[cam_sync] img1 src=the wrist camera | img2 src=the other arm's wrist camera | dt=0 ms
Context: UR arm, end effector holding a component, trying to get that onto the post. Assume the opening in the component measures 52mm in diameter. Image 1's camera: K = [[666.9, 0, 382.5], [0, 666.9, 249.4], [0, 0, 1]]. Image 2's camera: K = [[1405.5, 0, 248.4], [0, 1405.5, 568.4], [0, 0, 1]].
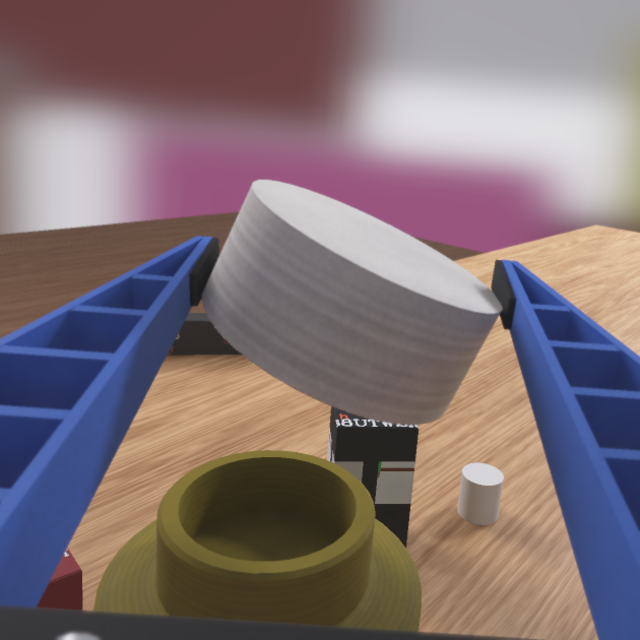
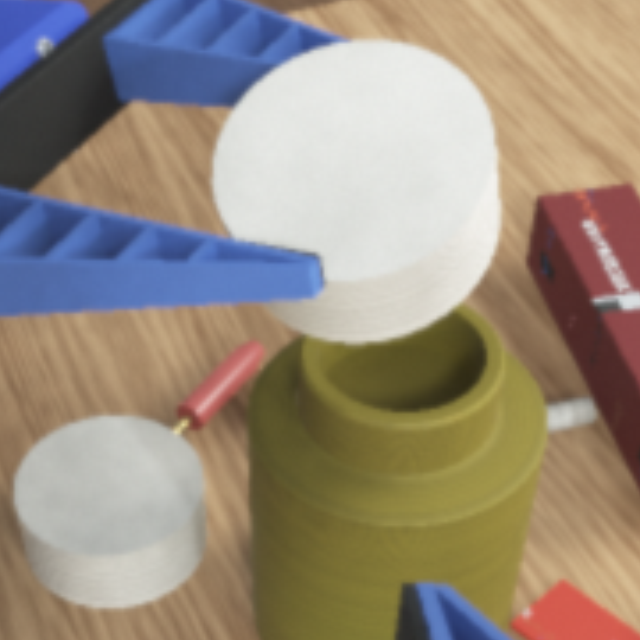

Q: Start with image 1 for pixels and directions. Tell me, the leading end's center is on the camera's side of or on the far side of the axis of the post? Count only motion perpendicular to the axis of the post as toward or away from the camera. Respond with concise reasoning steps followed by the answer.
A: Image 1: leading end at [328, 343], post at [269, 502]
Image 2: leading end at [366, 226], post at [401, 352]
Let g be the gap along the axis, d the offset away from image 1's camera, and s the offset to the right in image 1
s ≈ 10.9 mm
In image 1 it looks 31.8 mm out along the axis: 0.84 g + 0.55 d - 0.02 s = 31.8
In image 2 it looks -9.9 mm across the axis (right is positive): 0.95 d - 0.32 s = -9.9
Solving: g = 42.5 mm, d = -6.7 mm
Answer: Camera's side
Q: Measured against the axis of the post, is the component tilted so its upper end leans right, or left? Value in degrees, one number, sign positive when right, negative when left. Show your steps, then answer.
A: Leading end at [328, 343]
20 mm back along its center line: [369, 262]
If it were straight, that would be at [335, 253]
The difference has a component of 35.0 px right
At about 4.79 px/mm, that's 35.0 / 4.79 = 7.3 mm
Its upper end leans asin(7.3 / 20) = 21° that way, so its leading end points left
Answer: 21
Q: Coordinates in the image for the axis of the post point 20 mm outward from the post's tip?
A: [273, 424]
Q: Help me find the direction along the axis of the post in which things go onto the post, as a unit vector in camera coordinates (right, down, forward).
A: [-0.09, 0.97, 0.21]
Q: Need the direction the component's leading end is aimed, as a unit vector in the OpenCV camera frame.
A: [-0.44, 0.88, 0.18]
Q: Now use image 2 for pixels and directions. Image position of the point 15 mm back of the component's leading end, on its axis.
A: [357, 185]
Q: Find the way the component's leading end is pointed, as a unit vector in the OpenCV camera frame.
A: [0.20, 0.34, 0.92]
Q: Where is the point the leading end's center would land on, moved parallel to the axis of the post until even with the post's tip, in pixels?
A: [358, 372]
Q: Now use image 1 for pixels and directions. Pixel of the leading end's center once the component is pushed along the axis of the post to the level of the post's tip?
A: [315, 521]
